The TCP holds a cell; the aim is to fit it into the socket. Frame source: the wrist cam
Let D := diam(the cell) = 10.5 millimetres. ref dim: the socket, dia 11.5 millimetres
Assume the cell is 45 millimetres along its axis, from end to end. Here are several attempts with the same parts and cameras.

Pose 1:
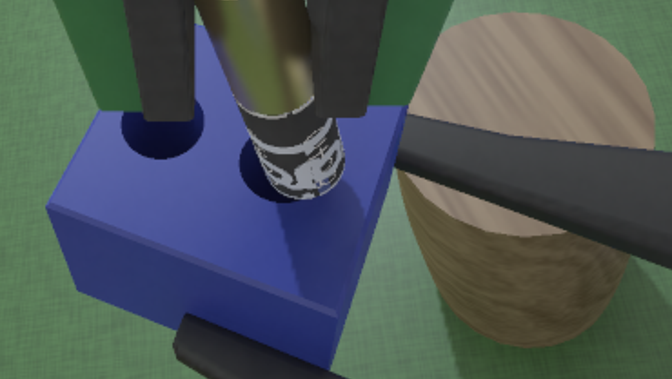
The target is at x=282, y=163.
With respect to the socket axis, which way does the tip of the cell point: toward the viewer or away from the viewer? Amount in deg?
2.3° away
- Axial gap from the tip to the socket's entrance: 3.1 mm

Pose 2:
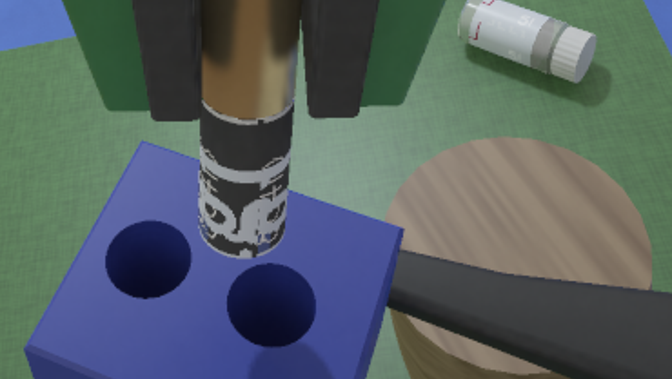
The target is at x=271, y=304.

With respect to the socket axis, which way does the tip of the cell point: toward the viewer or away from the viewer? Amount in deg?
11.4° toward
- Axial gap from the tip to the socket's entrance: 12.2 mm

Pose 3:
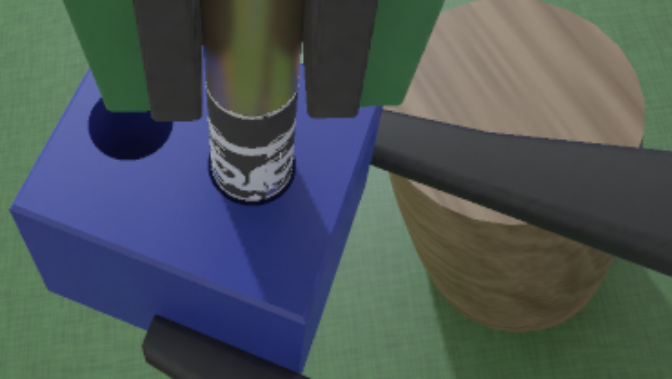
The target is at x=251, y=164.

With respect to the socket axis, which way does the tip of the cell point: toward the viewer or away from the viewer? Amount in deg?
0.0°
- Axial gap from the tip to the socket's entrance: 0.2 mm

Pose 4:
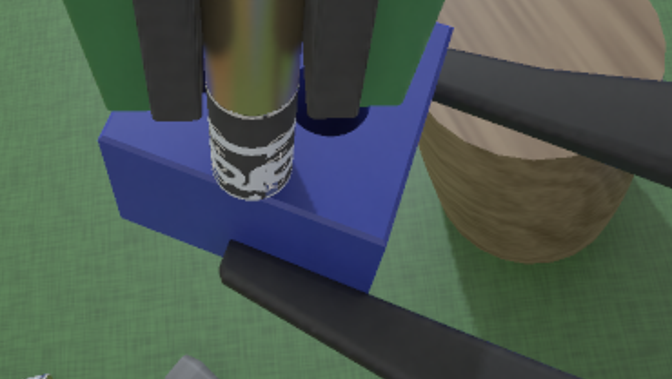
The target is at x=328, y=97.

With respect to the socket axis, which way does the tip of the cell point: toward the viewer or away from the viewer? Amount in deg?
3.4° toward
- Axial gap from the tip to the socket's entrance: 0.4 mm

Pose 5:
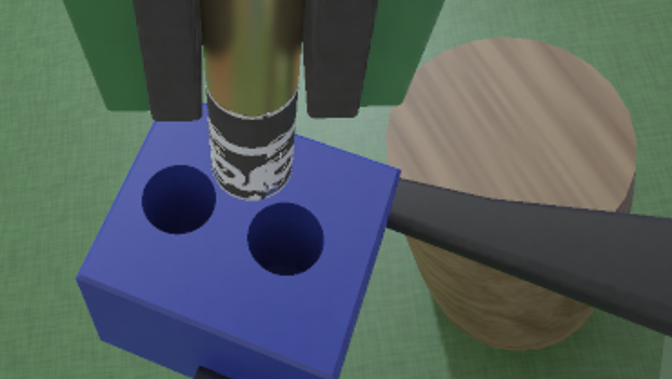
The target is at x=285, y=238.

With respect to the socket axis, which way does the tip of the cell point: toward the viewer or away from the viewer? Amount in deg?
0.0°
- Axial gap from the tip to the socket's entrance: 24.0 mm

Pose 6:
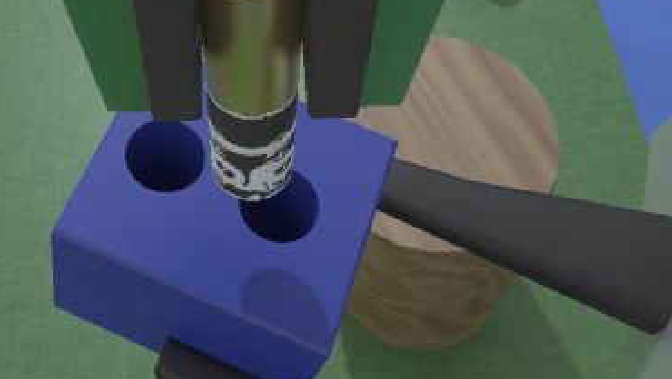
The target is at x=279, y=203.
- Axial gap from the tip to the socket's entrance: 11.7 mm

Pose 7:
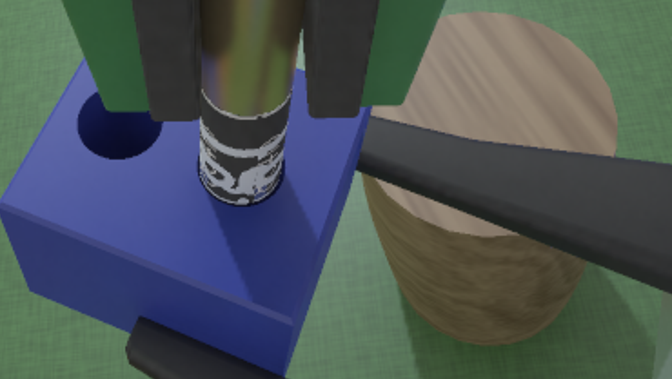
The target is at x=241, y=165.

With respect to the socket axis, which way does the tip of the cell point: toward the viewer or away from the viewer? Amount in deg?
0.4° toward
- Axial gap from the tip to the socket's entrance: 0.2 mm

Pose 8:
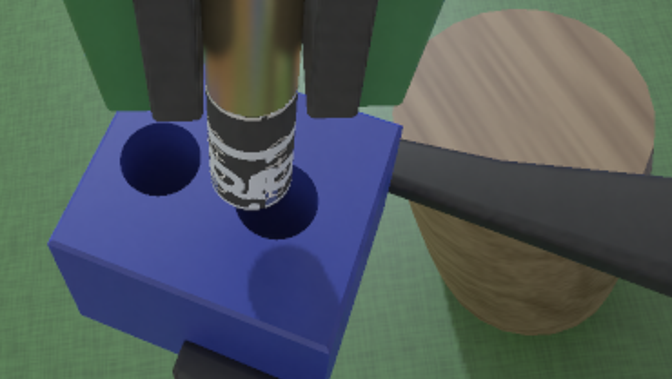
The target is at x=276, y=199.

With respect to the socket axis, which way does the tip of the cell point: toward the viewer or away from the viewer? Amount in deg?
3.2° toward
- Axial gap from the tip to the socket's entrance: 9.3 mm
